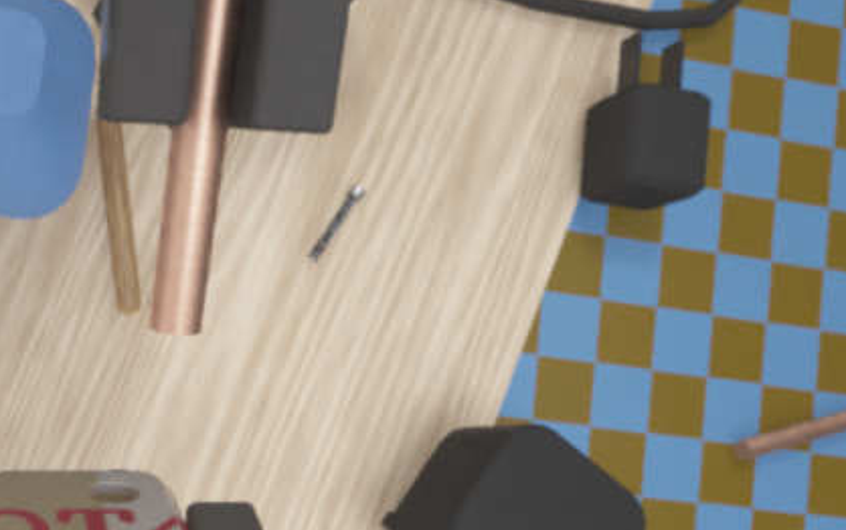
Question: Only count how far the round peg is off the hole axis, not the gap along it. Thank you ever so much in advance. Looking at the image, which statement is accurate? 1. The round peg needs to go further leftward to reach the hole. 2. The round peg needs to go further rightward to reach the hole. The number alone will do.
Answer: 1

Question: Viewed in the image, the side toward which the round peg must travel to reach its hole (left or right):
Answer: Left

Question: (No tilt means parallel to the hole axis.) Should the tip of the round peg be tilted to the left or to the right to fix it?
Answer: The tip should be tilted to the right.

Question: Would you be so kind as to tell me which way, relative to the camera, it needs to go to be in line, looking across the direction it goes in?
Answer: Toward the camera

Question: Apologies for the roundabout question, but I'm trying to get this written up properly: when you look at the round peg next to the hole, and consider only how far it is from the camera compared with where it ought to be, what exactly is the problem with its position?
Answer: It's too far from the camera

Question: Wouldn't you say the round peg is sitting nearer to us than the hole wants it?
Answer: No
